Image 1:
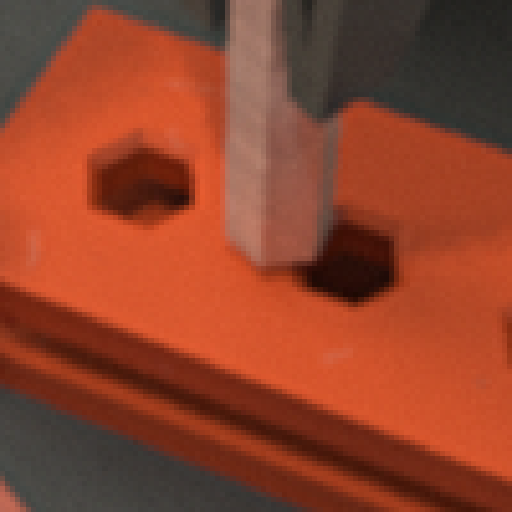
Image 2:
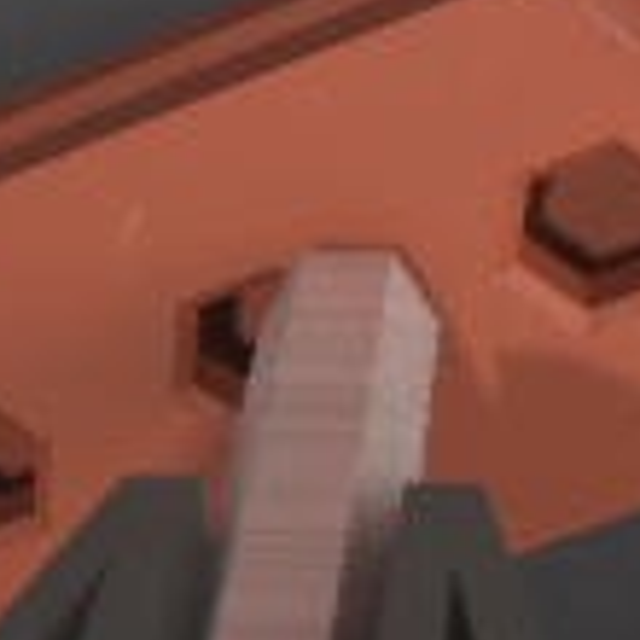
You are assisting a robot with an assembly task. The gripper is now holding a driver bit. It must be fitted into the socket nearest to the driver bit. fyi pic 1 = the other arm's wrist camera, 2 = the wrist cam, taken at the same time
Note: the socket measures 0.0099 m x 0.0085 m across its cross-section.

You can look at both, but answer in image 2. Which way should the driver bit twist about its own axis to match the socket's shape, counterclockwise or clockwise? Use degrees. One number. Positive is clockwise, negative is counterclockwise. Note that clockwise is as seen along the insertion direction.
-23
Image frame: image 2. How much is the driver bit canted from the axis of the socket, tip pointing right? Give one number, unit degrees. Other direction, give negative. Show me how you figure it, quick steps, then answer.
Tip at (352,316)
20 mm back along its center line: (314,515)
If it were straight, that would be at (322,504)
The difference has a component of 6.2 px left
At about 21.15 px/mm, that's 6.2 / 21.15 = 0.3 mm
Its back end leans asin(0.3 / 20) = 1° that way, so its tip points right
So: 1
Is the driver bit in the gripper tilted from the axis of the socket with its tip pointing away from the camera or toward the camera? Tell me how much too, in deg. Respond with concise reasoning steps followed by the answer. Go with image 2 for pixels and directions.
Tip at (352,316)
20 mm back along its center line: (314,515)
If it were straight, that would be at (322,504)
The difference has a component of 11.8 px away from the camera
At about 18.02 px/mm, that's 11.8 / 18.02 = 0.7 mm
Its back end leans asin(0.7 / 20) = 2° that way, so its tip points toward the camera
So: 2 degrees toward
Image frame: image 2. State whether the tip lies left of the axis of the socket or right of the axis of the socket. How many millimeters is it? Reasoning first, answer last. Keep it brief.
Tip at (352,316), socket at (267,364)
Gap along the axis ≈ 2.0 mm
Pushed straight in, it lands at (354,300)
Its miss has a component of 74.2 px right
Scale that way ≈ 17.85 px/mm
Offset = 74.2 / 17.85 = 4.2 mm
So: 4.2 mm right
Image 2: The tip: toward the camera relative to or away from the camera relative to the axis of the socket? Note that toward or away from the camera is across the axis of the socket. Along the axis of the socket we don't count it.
Toward
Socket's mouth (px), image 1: (351,255)
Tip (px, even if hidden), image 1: (278,230)
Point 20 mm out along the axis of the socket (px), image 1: (357,98)
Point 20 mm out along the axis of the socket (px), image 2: (225,553)
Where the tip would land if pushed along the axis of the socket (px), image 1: (278,244)
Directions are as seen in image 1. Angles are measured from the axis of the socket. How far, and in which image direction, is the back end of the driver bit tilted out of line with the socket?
2° to the right
